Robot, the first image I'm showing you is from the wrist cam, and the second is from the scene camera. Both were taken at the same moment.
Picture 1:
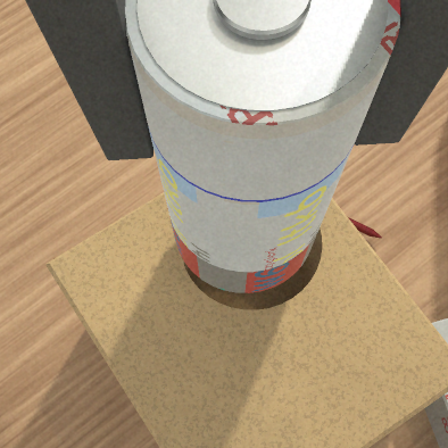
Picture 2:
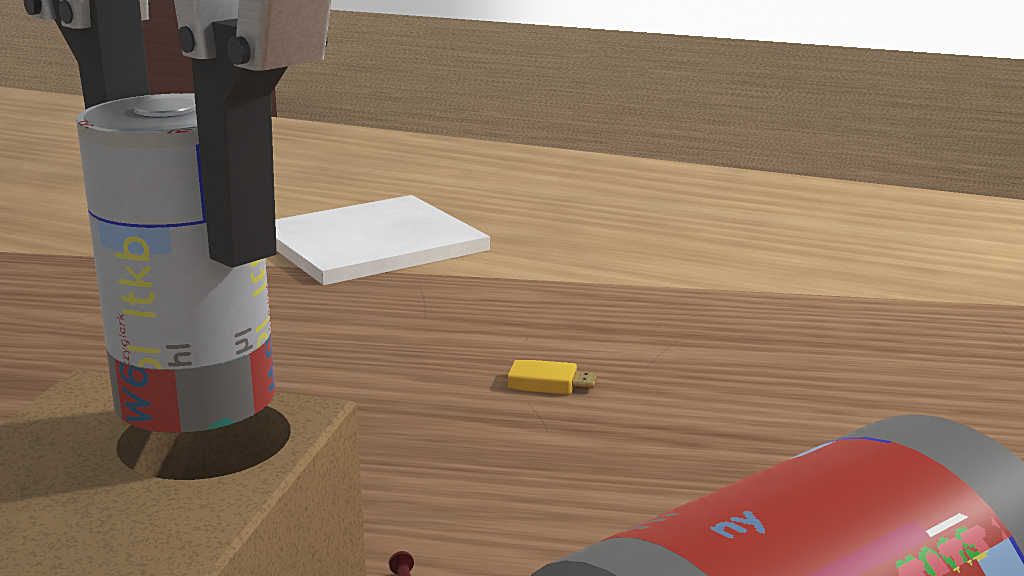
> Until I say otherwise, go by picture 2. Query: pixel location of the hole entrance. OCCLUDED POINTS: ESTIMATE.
(204, 437)
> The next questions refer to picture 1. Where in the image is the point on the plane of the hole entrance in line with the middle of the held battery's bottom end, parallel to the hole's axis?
(242, 242)
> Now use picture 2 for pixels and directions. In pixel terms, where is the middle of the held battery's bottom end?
(195, 396)
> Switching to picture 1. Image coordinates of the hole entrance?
(250, 241)
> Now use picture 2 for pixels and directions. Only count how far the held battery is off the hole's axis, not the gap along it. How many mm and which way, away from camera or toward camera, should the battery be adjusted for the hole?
1.8 mm toward the camera.
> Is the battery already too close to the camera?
No
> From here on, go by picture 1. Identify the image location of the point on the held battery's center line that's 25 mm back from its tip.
(248, 168)
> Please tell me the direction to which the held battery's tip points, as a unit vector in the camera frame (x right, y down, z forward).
[0.02, 0.22, 0.98]
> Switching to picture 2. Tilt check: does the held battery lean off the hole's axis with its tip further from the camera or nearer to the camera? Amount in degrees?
0°
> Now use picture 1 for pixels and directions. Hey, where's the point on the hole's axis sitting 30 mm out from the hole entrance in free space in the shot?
(258, 178)
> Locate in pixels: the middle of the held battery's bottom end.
(244, 226)
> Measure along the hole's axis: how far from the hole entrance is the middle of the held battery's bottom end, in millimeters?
8.7 mm
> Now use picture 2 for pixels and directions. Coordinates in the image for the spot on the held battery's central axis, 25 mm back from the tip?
(184, 285)
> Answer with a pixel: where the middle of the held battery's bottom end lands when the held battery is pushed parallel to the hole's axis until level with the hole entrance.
(199, 433)
